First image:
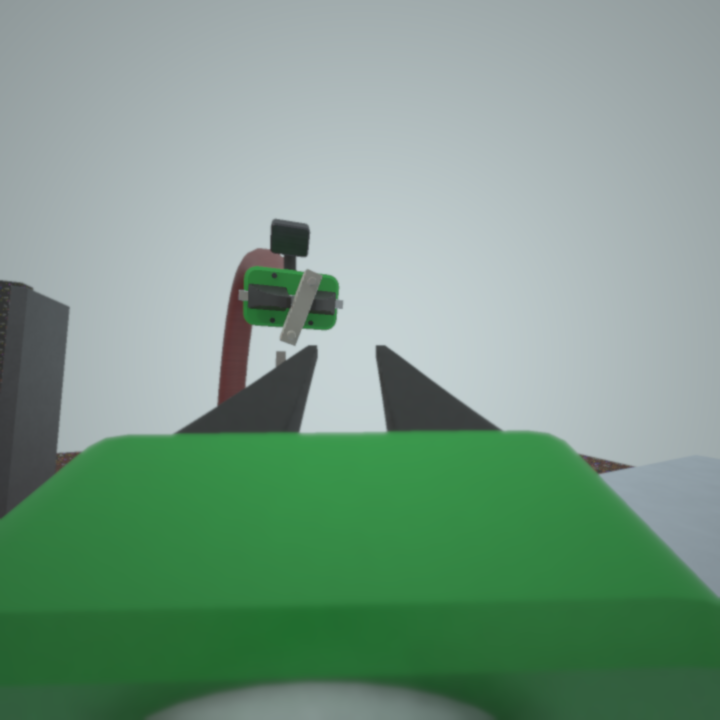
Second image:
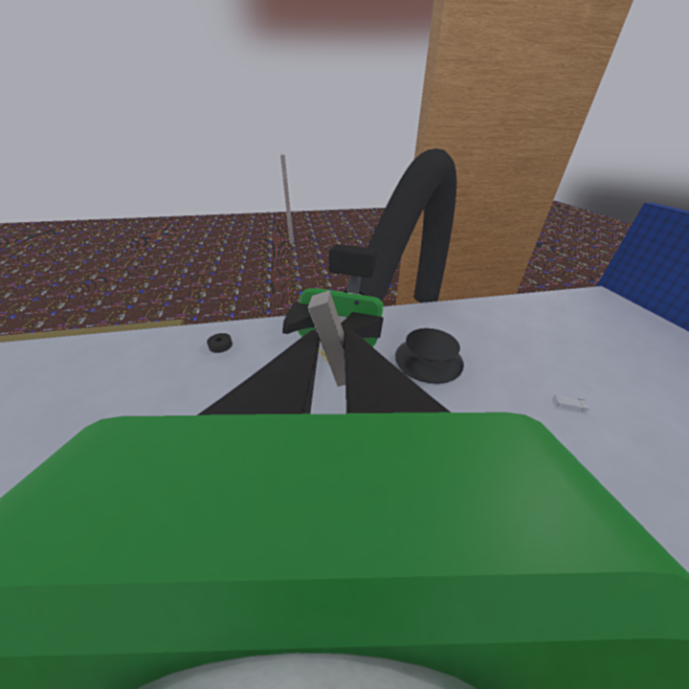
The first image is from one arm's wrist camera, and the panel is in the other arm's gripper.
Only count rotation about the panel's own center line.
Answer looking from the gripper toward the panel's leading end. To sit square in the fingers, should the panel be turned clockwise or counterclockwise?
Clockwise

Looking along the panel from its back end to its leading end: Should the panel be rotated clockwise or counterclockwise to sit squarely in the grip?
Clockwise

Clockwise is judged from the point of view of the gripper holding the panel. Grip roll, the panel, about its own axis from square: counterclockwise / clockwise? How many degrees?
Counterclockwise, 17 degrees

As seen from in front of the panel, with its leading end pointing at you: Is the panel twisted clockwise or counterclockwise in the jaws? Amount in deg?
Clockwise, 17 degrees
